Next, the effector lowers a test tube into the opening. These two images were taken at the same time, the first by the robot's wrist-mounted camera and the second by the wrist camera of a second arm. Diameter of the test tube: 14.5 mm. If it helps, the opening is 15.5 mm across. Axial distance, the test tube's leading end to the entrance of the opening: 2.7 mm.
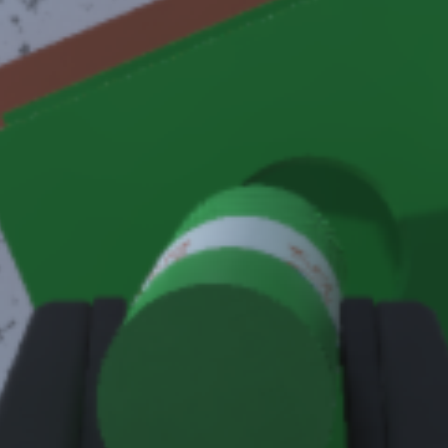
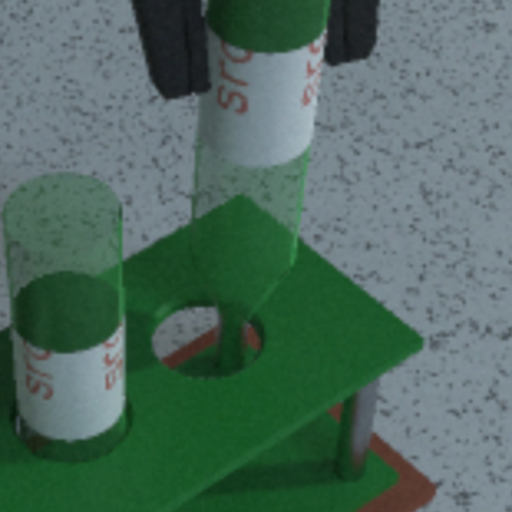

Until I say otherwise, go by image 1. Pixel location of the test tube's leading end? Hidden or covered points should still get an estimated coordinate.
[262, 254]

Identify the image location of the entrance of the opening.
[311, 255]

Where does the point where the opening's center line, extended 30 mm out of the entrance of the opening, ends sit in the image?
[313, 308]

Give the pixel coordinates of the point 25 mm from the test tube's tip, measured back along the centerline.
[248, 297]

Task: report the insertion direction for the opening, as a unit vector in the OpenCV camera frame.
[0.02, -0.02, 1.00]

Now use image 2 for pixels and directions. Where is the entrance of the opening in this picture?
[205, 335]

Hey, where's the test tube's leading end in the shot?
[234, 318]

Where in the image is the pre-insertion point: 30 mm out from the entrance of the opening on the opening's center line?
[212, 174]

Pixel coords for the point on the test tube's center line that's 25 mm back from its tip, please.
[248, 183]

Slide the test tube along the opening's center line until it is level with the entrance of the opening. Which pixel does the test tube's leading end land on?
[234, 331]

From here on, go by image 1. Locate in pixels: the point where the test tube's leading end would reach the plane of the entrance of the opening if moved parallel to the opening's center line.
[263, 250]

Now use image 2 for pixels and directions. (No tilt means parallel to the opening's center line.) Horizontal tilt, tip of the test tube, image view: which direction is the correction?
Right

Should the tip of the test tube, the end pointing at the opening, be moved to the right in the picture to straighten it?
Yes

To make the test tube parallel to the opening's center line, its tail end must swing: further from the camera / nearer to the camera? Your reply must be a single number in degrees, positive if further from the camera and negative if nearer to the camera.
-1
